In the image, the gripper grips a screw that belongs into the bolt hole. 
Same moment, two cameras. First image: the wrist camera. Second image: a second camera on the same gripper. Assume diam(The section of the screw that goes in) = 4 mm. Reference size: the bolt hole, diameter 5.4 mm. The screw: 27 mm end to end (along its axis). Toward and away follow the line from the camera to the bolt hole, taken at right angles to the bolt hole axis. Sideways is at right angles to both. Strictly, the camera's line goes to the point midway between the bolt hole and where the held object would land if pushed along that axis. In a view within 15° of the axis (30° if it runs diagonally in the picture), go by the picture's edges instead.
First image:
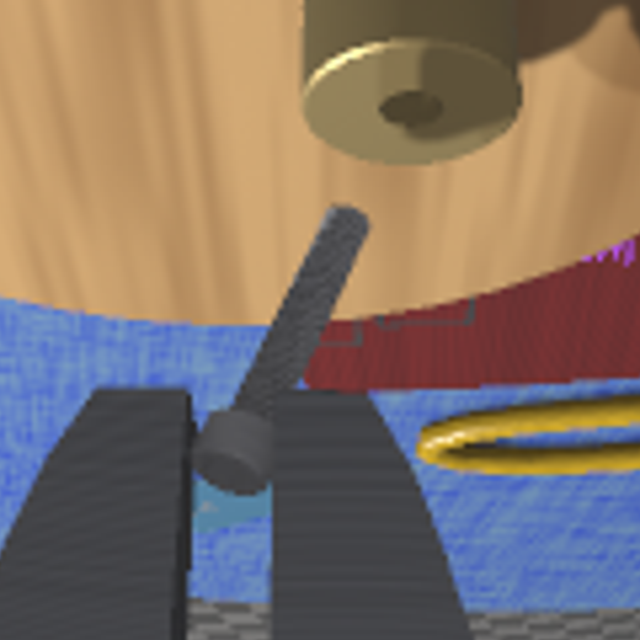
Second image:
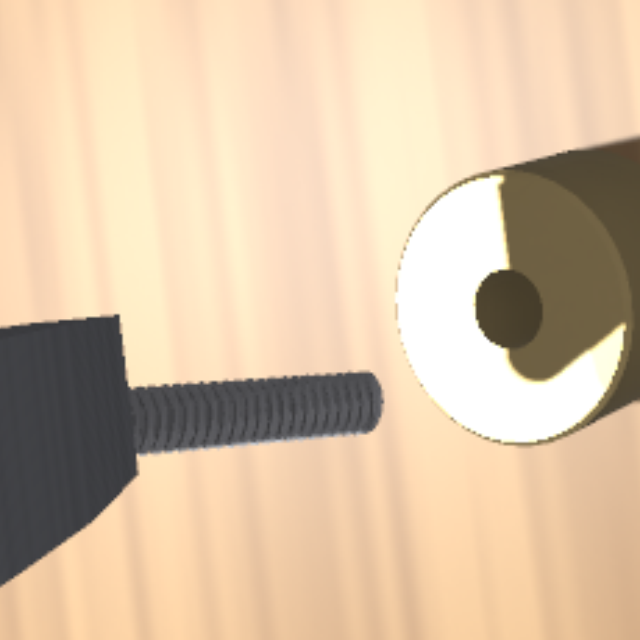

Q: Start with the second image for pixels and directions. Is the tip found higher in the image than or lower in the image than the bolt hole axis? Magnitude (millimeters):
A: Lower, 2.3 mm
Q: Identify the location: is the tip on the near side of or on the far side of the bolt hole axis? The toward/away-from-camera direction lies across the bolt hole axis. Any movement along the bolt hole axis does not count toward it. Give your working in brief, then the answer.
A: The second image: tip at [367, 402], bolt hole at [507, 309]
The first image: tip at [348, 219], bolt hole at [412, 109]
Let g be the gap along the axis, d the offset away from the second image's camera, and s the offset downward in the second image
s ≈ 2.3 mm
In the second image it looks 10.0 mm out along the axis: 0.58 g + 0.82 d - 0.01 s = 10.0
In the first image it looks 9.2 mm out along the axis: 0.82 g + 0.11 d + 0.56 s = 9.2
Solving: g = 8.8 mm, d = 6.0 mm
So: Far side
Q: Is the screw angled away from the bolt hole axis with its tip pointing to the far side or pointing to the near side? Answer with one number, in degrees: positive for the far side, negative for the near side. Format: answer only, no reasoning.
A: -16
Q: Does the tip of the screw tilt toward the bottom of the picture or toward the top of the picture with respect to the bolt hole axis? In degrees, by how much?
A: Down, 15°
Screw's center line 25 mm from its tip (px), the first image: [237, 451]
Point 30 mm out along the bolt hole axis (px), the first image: [422, 432]
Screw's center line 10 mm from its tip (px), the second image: [221, 414]
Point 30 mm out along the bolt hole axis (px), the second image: [185, 431]
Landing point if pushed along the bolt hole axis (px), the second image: [448, 368]
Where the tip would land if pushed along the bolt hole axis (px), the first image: [348, 133]
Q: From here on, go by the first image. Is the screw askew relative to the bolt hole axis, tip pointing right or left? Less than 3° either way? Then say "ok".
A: Right
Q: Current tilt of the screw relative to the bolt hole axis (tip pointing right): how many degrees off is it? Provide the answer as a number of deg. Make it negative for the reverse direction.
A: 18
